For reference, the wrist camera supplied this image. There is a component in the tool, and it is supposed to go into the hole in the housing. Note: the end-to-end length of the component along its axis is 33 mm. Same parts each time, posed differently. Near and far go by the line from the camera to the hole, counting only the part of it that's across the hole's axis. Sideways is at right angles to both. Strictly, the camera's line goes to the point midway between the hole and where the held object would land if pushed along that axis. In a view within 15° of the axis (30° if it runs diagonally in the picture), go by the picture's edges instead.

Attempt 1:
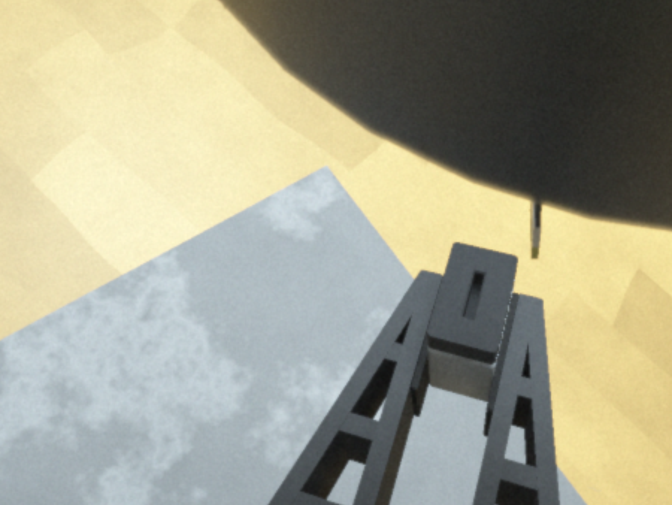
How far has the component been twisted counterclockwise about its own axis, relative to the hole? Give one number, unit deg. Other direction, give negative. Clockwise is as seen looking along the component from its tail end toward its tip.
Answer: 12

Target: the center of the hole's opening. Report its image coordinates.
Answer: [473, 294]

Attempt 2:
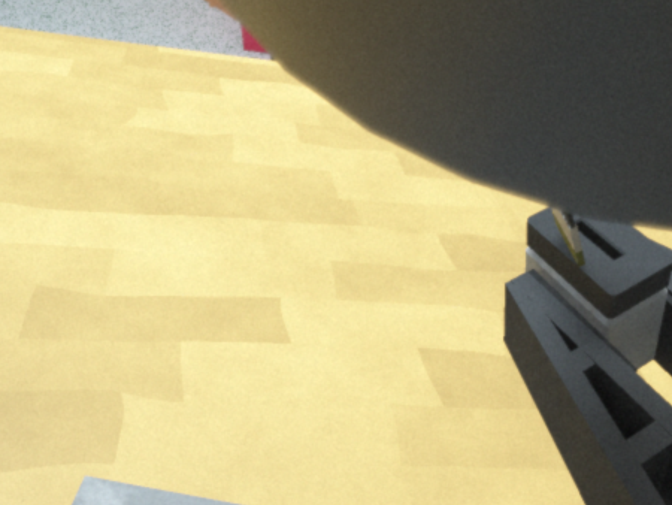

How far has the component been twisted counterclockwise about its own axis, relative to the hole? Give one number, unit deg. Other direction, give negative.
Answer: -17

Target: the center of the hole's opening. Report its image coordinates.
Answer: [597, 238]

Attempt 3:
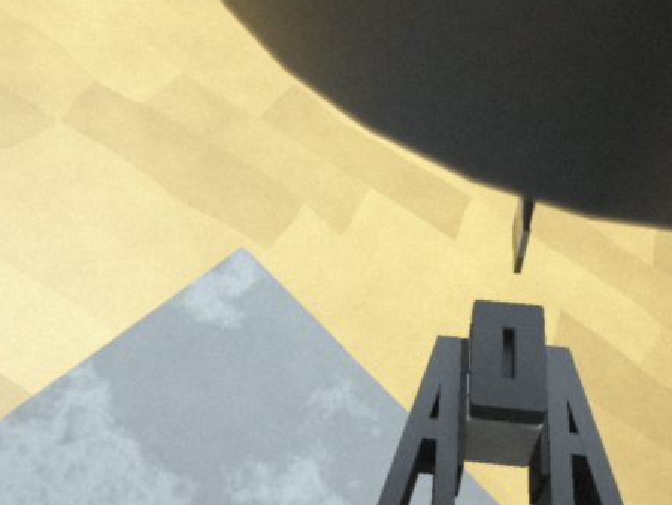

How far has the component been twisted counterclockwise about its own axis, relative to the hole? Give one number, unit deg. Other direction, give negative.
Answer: 1

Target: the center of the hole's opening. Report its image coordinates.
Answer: [508, 352]

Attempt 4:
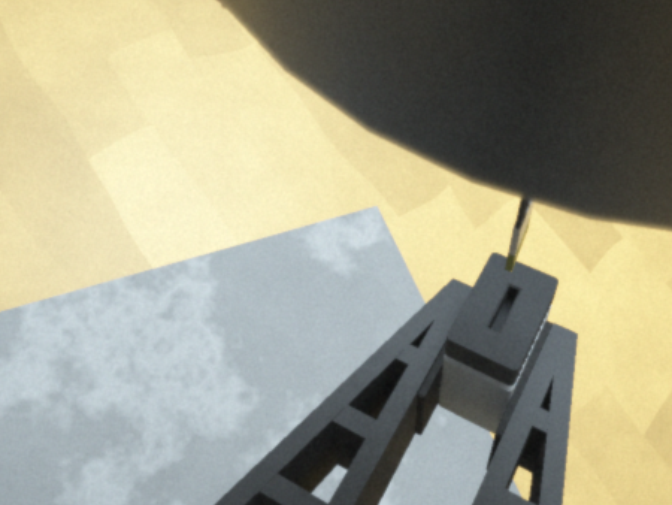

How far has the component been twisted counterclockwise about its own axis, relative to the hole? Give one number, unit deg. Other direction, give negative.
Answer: 5

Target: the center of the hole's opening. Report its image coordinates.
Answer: [504, 307]

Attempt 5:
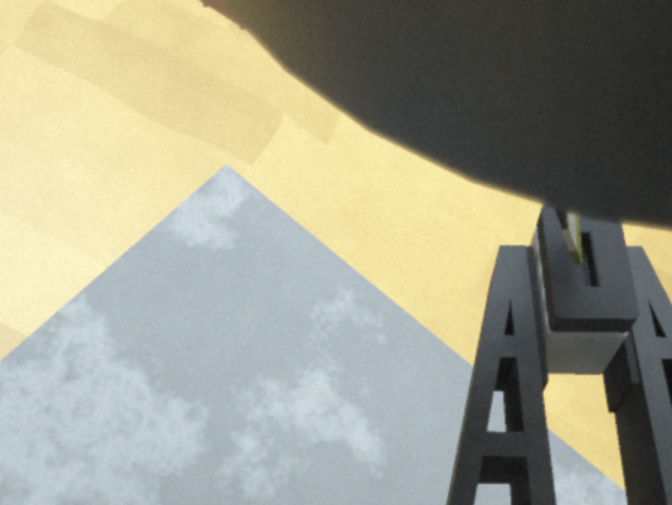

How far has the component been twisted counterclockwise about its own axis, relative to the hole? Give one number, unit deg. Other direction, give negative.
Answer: -5

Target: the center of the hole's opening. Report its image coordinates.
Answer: [588, 258]

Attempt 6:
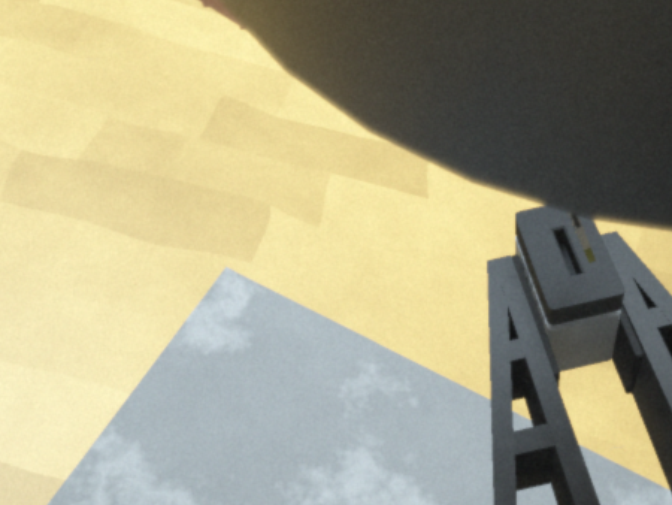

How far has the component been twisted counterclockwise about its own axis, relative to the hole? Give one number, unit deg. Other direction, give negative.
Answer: 0

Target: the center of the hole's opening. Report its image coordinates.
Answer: [567, 250]

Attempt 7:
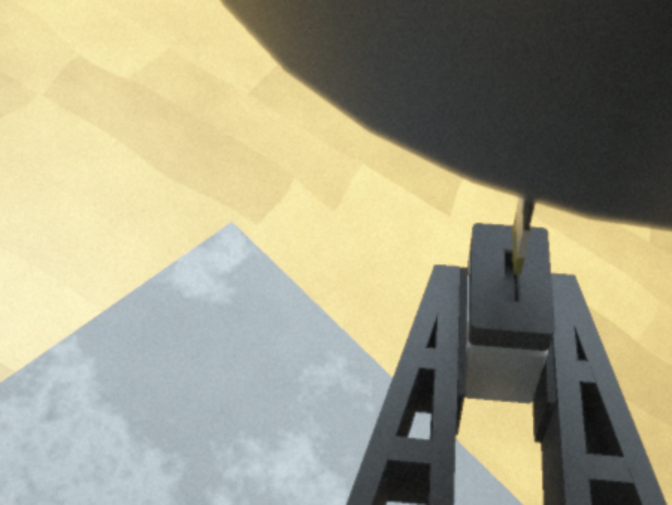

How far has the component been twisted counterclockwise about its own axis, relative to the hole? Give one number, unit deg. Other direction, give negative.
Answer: 0

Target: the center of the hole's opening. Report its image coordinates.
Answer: [511, 274]

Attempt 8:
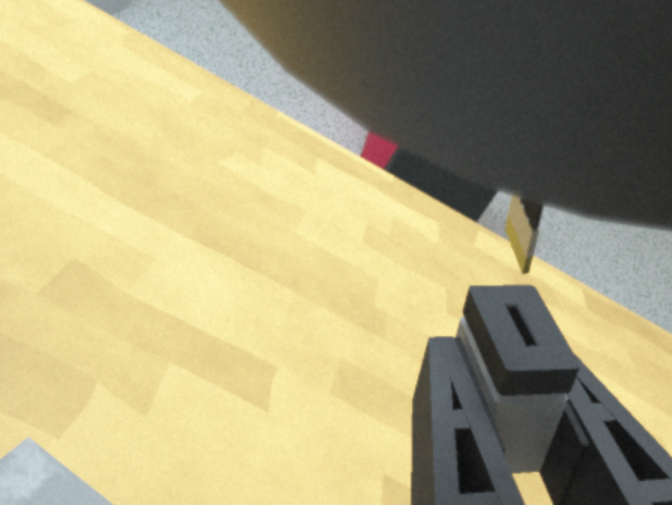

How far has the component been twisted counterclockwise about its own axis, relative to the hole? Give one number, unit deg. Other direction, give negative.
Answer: 1

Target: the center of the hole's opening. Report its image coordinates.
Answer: [521, 324]
